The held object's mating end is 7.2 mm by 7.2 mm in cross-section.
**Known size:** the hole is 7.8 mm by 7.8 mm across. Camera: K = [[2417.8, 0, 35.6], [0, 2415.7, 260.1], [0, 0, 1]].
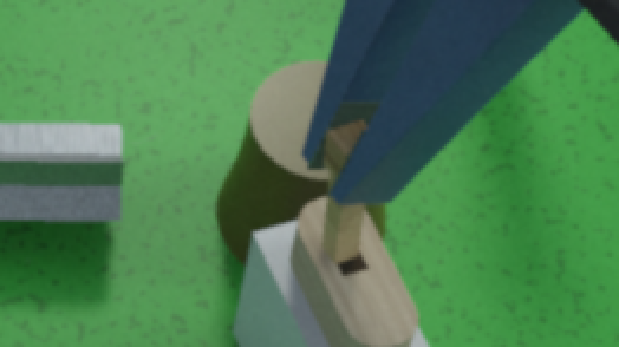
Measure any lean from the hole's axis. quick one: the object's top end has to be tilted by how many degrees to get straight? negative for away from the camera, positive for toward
+8°

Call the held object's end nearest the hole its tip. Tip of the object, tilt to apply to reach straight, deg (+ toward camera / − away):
-8°

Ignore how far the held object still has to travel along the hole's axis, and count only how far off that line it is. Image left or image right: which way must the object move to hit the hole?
Image right

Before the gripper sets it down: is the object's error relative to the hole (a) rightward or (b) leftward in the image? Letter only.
b

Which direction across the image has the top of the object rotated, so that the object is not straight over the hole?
Left

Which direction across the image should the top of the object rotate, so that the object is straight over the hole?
Right

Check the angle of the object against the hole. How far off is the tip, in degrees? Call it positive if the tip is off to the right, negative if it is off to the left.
+5°

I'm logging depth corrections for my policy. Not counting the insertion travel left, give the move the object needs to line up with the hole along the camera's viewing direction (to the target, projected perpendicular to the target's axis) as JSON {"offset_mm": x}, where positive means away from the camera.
{"offset_mm": -1.8}

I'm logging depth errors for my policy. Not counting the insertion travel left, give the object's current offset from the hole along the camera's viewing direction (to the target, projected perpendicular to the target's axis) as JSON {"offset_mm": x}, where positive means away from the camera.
{"offset_mm": 1.8}

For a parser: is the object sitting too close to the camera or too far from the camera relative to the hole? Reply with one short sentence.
It is too far from the camera.
